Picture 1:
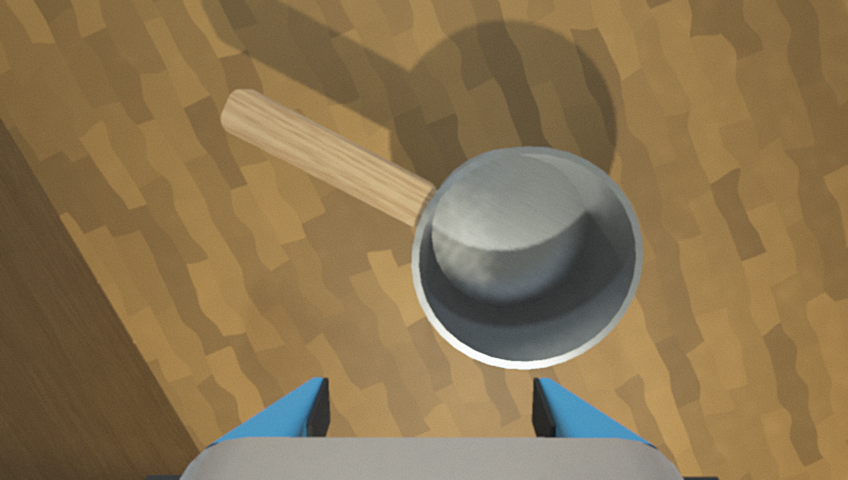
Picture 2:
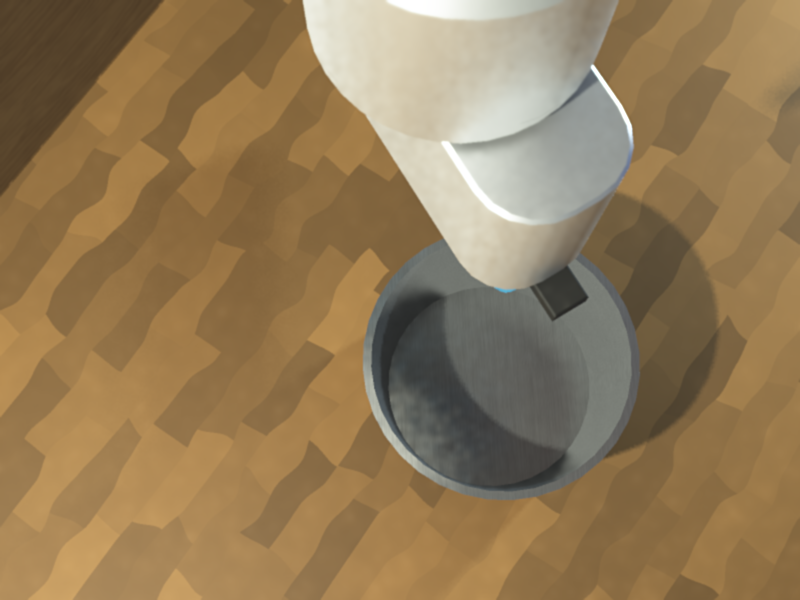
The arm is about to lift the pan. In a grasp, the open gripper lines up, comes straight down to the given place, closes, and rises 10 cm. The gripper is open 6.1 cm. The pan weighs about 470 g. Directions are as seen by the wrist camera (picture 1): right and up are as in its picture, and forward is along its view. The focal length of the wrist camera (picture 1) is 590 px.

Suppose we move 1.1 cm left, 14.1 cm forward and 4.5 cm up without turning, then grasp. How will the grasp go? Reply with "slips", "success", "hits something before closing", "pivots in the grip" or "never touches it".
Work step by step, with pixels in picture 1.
Open fingertips: (351, 246) and (464, 246)
Their height above the table: 4.4 cm
Way in: clear.
The fingers overlap it by 2.4 cm from their tips.
Width at the pads: 0.6 cm
Once gripped, the pads press on it head-on.
Weight: about 470 g
Center of mass: (504, 237), 4.8 cm horizontally from the middle of where it's gripped
The pads can hold that.
Answer: success
